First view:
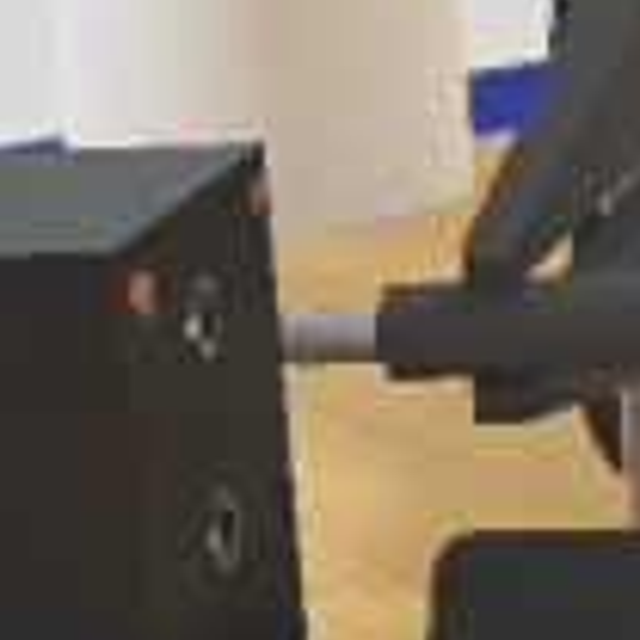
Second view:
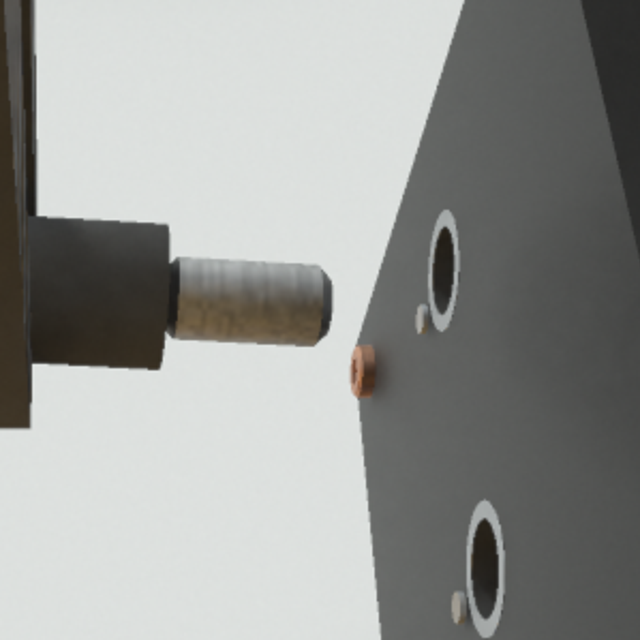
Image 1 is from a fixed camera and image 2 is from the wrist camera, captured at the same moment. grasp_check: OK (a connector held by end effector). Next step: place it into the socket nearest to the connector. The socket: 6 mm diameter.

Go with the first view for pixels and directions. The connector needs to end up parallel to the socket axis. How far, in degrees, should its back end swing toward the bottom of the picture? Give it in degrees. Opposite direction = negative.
1

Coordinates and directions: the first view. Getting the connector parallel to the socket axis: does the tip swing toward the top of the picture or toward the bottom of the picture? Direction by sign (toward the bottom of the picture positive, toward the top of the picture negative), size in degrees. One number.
-1

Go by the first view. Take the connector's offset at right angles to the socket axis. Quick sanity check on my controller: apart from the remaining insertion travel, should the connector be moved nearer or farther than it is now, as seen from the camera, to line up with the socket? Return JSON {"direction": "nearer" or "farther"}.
{"direction": "farther"}

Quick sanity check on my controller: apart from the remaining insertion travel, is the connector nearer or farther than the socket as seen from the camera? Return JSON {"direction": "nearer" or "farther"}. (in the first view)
{"direction": "nearer"}

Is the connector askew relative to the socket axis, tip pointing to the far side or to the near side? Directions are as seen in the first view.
near side

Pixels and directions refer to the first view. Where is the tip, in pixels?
(280, 339)

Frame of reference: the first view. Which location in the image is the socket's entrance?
(206, 316)

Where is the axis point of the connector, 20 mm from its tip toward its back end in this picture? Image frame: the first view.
(478, 328)

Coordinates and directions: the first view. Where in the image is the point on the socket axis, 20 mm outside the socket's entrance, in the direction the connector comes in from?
(401, 310)

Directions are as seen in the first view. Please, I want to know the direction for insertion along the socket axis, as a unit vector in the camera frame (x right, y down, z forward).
[-0.98, 0.01, 0.21]

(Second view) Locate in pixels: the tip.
(327, 306)

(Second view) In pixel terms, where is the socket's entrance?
(443, 270)

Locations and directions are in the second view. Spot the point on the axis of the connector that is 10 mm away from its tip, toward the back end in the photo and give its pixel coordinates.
(178, 298)

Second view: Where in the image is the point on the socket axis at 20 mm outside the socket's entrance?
(145, 263)

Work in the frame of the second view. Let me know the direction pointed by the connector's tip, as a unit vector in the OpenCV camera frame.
[1.00, 0.05, 0.05]

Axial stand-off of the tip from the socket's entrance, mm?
7.8 mm

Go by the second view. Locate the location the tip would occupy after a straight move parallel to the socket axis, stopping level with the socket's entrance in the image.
(443, 309)

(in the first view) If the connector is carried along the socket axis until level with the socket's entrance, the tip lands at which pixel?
(205, 341)

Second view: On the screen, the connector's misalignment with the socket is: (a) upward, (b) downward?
(b) downward

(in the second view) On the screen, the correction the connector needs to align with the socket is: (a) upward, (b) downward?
(a) upward
